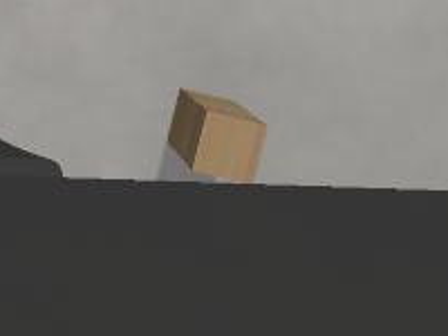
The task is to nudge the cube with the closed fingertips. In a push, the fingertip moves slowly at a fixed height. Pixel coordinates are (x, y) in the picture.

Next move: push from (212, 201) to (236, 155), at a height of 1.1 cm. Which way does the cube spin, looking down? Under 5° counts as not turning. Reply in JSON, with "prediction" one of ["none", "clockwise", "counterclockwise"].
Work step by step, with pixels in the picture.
In the picture, it goes mostly up.
The center of mass is at (214, 134).
The push's line passes right of the center of mass.
Pushing up, right of the center of mass, turns it counterclockwise.
Answer: {"prediction": "counterclockwise"}
